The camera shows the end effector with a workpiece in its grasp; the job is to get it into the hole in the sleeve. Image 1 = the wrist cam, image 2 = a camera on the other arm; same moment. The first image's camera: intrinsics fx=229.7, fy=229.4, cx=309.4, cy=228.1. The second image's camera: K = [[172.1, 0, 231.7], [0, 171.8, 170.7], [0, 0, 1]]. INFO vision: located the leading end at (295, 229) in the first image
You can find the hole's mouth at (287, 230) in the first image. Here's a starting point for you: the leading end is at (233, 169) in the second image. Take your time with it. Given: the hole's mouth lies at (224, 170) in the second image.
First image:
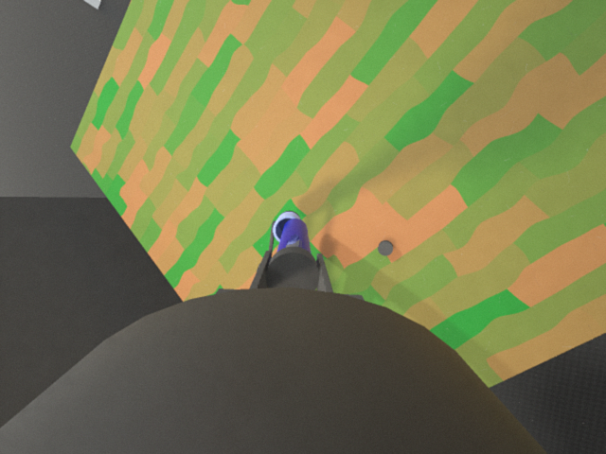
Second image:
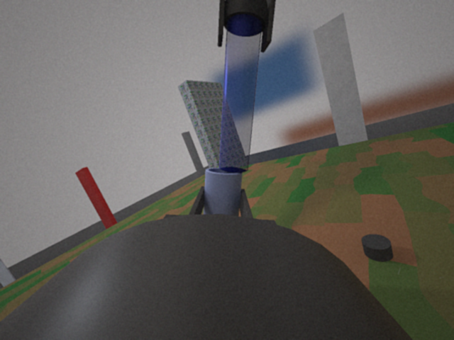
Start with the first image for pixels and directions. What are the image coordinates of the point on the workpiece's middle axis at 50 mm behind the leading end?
(294, 243)

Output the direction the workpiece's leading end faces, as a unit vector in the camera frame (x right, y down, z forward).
[-0.05, -0.23, 0.97]

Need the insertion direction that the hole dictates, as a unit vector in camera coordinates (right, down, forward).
[-0.06, -0.15, 0.99]

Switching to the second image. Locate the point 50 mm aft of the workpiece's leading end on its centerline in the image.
(238, 109)

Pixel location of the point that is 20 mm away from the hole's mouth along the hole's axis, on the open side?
(225, 147)

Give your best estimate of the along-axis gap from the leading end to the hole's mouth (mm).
1.1 mm

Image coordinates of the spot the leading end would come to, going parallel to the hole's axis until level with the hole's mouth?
(233, 170)

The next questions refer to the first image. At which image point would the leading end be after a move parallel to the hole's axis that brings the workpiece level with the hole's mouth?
(295, 229)

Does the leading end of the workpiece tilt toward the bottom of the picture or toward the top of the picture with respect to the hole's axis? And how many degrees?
up, 4.1°

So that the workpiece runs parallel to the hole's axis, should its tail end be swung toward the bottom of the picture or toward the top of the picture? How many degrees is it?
up, 4.1°

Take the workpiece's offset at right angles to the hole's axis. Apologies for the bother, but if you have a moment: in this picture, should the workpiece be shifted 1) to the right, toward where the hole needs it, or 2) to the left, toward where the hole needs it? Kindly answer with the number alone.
2

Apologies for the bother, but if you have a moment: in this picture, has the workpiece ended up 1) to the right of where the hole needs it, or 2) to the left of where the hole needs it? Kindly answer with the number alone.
1

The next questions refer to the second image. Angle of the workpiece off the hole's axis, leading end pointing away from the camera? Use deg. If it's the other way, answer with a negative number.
+4.2
